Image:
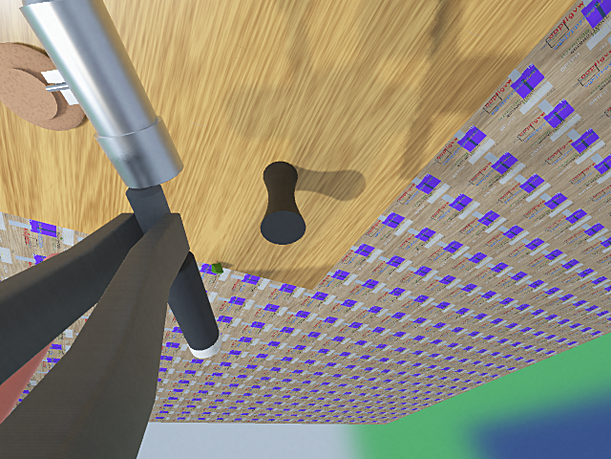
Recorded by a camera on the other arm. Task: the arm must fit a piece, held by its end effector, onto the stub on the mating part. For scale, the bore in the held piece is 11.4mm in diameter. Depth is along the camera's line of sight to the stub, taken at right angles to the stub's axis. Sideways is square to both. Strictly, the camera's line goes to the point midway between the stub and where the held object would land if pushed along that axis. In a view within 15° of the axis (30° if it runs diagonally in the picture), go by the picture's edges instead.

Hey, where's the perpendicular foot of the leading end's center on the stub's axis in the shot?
(137, 174)
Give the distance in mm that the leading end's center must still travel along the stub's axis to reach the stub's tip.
4.0 mm
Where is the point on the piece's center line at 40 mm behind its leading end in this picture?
(69, 16)
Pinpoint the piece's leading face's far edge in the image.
(151, 165)
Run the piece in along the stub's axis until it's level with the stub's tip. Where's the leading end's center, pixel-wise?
(159, 185)
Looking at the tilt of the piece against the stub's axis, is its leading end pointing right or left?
Right
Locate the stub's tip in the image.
(142, 185)
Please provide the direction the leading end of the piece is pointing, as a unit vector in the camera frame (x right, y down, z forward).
[0.12, 0.75, 0.65]
